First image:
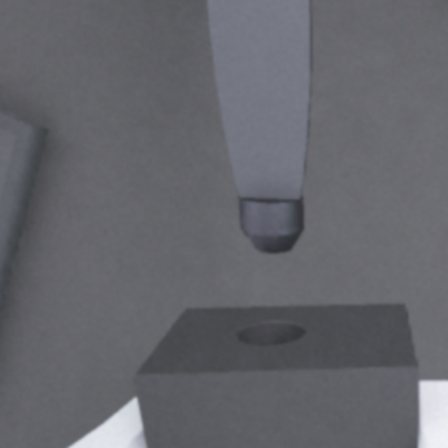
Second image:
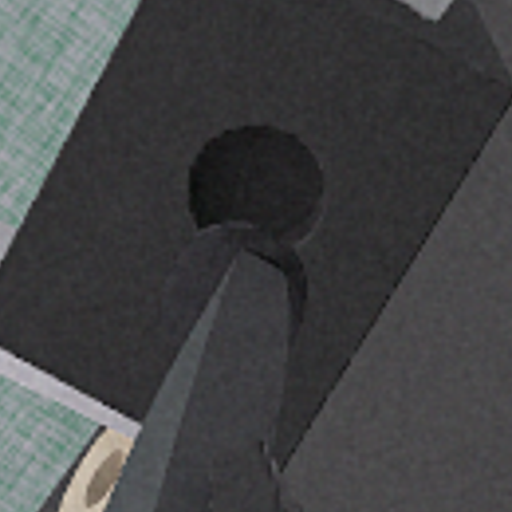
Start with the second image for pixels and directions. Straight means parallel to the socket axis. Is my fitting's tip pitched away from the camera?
No.
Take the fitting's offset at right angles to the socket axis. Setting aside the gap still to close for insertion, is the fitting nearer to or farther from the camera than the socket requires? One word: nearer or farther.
farther
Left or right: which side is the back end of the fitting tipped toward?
Left
